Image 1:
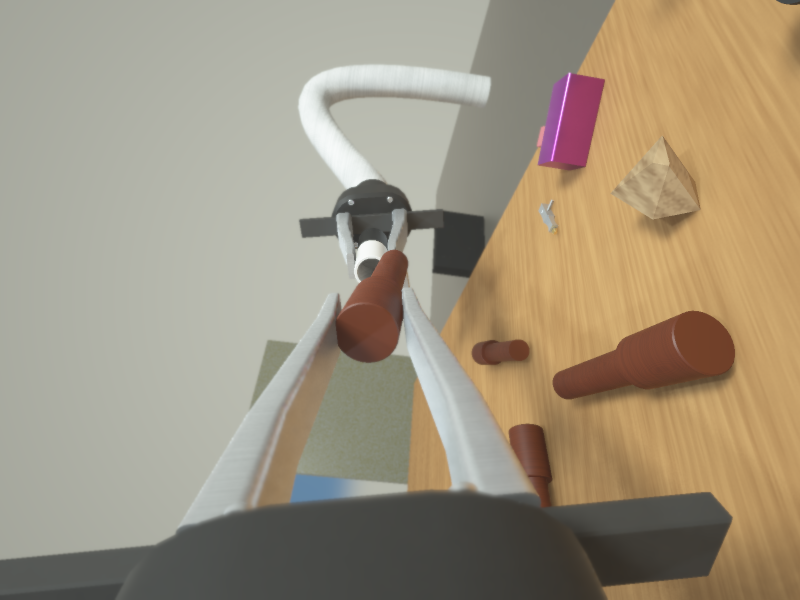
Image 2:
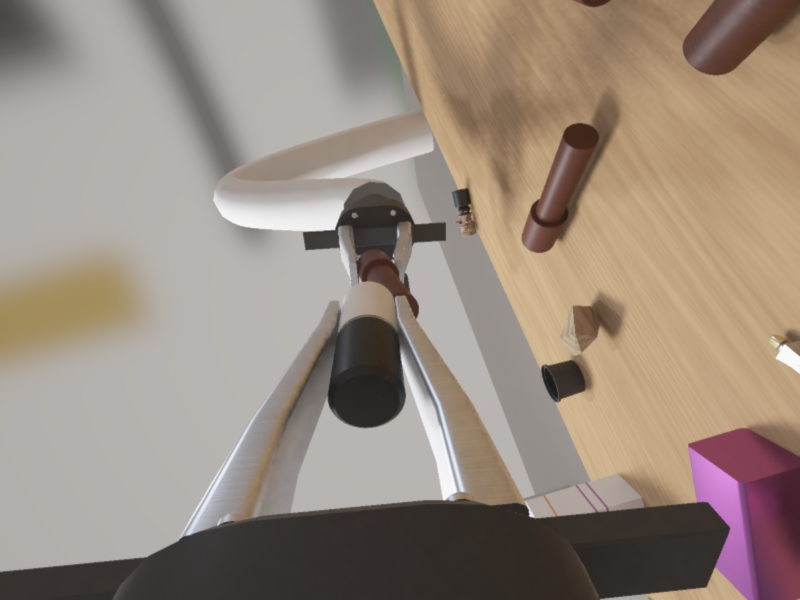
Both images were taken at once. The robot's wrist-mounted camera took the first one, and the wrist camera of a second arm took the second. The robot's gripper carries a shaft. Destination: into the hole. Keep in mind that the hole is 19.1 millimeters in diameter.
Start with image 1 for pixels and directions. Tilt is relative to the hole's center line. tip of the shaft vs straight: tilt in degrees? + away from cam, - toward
+6°

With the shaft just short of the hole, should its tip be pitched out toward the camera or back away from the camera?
Out toward the camera

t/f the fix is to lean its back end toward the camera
false

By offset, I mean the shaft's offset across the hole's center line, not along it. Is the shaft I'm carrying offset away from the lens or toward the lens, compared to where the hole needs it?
It's offset toward the lens.

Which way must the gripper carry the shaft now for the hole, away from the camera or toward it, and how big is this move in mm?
Away from the camera, 9 mm.

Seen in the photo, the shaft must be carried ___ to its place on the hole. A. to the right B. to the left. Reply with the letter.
B

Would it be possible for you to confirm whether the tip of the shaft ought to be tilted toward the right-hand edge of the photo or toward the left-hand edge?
It ought to be tilted toward the left-hand edge.
